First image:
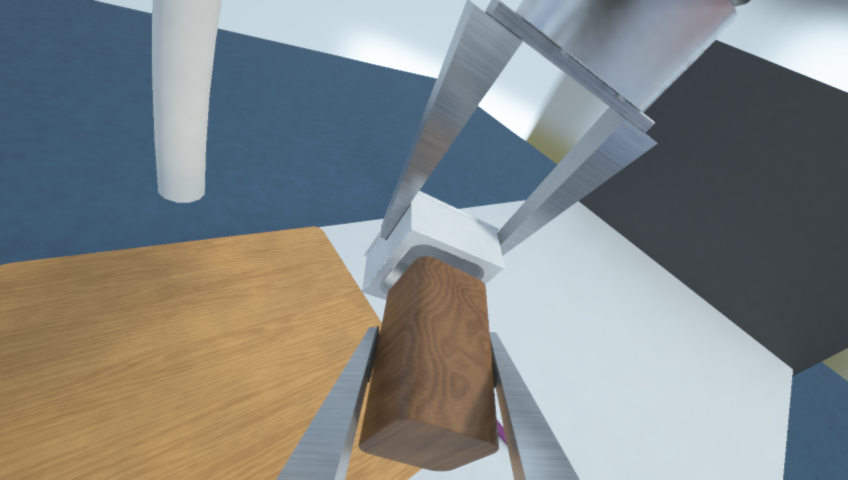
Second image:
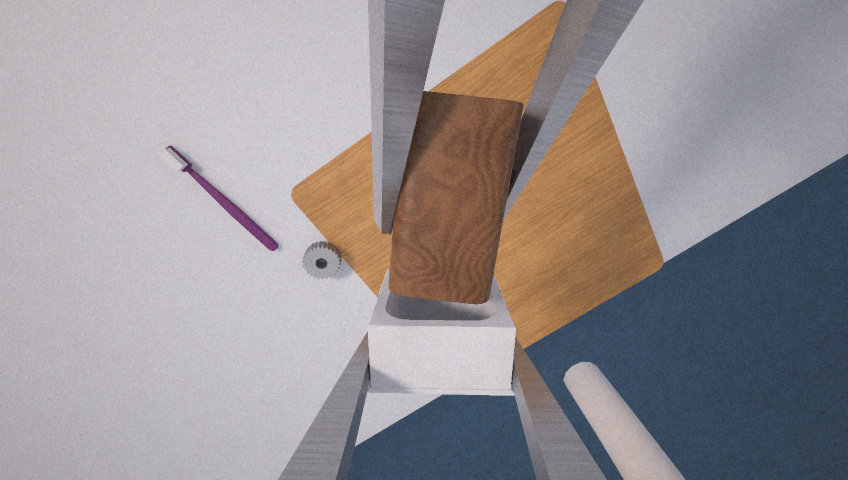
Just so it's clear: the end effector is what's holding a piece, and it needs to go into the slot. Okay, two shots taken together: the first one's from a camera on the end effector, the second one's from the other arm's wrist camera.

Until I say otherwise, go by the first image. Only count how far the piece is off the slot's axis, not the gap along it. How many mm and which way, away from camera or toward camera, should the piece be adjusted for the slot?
1.6 mm away from the camera.
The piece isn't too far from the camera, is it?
No, it isn't.
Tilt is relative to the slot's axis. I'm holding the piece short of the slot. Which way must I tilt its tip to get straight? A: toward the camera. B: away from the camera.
A
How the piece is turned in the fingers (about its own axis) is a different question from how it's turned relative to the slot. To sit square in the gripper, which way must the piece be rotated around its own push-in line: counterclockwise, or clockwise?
It must be rotated counterclockwise, by 30 degrees.
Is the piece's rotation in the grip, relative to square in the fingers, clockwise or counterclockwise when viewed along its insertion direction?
Clockwise
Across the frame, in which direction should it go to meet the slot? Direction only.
left
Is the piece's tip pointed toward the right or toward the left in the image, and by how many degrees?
Toward the right, 5°
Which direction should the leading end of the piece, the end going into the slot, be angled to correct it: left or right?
left
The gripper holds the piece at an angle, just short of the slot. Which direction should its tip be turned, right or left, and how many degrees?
Left, 5 degrees
